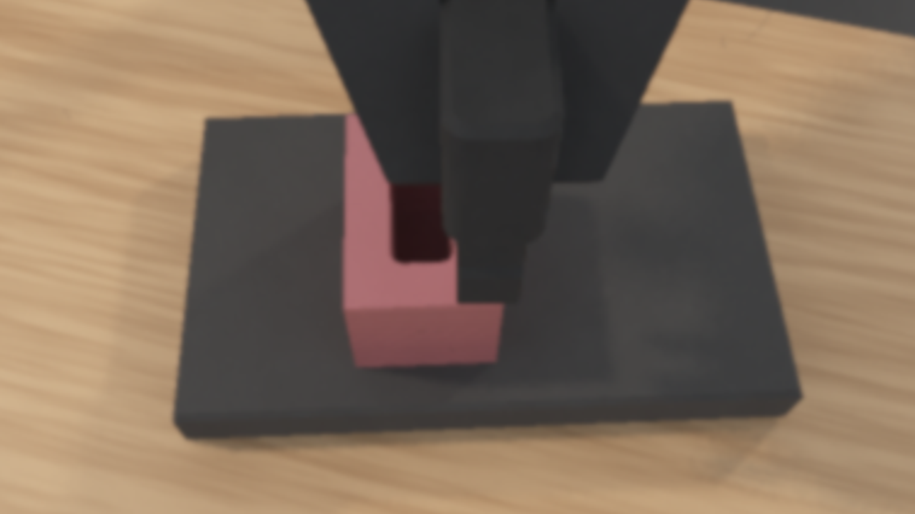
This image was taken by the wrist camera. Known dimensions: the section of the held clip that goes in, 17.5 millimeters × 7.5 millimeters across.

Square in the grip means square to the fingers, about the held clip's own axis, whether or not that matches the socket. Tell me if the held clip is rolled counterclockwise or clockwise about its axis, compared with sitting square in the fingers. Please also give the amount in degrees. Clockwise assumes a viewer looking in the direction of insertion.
0.0°
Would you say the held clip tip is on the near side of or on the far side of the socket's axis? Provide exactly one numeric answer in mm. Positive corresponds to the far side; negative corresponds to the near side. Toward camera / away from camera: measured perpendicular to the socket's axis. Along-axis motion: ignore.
-13.9
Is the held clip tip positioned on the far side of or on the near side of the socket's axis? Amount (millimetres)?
13.9 mm to the near side
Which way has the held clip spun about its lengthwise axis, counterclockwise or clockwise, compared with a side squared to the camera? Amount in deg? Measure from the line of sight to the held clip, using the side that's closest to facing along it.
5.0° counterclockwise
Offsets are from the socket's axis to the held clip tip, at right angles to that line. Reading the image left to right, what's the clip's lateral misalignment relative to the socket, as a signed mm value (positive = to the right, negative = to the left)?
+8.9 mm
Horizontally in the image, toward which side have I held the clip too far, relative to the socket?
The right.
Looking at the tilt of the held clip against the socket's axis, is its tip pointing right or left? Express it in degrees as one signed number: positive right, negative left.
0.4
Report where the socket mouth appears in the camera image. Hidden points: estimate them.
(420, 203)
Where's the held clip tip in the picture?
(485, 244)
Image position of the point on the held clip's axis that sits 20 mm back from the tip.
(491, 161)
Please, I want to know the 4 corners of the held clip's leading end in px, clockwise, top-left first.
(454, 190), (513, 189), (519, 303), (456, 304)
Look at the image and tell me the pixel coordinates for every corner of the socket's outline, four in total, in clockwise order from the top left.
(388, 149), (448, 147), (454, 262), (390, 264)
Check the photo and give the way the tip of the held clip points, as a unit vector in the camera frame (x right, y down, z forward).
[0.01, 0.54, 0.84]
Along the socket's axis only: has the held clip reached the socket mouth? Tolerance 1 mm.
no
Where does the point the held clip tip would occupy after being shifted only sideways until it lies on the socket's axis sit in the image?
(418, 149)
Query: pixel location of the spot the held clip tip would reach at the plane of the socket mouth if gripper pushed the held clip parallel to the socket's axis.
(482, 293)
